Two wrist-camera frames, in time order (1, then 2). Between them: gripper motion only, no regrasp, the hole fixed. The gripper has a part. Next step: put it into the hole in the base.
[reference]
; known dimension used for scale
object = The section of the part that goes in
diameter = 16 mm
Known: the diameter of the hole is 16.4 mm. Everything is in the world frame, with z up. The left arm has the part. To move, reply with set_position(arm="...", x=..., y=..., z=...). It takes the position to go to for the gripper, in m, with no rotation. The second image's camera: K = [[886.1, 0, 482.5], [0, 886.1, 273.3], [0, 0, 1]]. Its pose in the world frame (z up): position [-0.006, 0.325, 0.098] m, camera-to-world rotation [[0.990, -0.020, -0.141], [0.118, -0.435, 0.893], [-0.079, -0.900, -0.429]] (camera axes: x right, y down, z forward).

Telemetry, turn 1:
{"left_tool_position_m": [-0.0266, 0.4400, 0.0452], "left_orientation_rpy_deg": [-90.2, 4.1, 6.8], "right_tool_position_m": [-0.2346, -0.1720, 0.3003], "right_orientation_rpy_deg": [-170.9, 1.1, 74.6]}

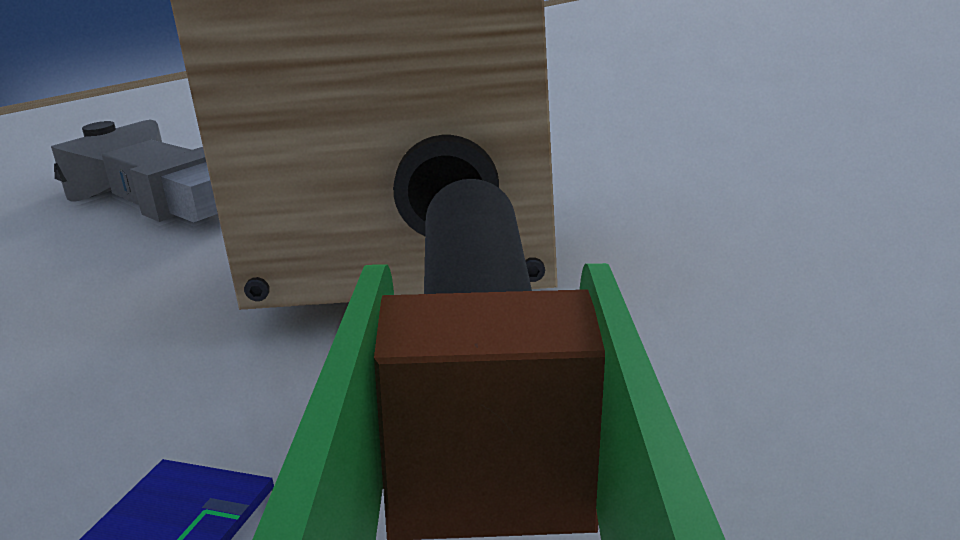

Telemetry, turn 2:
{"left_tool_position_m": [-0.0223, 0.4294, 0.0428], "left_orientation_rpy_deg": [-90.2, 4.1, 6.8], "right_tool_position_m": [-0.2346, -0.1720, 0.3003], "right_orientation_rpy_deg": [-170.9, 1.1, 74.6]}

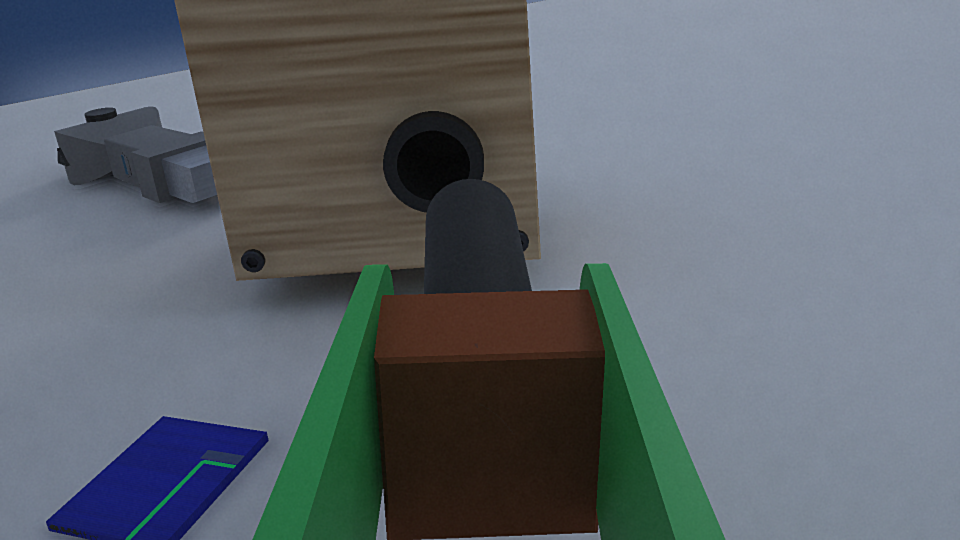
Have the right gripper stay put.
set_position(arm="right", x=-0.2346, y=-0.1720, z=0.3003)
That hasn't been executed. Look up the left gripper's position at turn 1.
[-0.0266, 0.4400, 0.0452]
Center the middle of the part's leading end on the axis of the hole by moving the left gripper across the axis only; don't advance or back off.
set_position(arm="left", x=-0.0313, y=0.4283, z=0.0396)
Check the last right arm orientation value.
[-170.9, 1.1, 74.6]
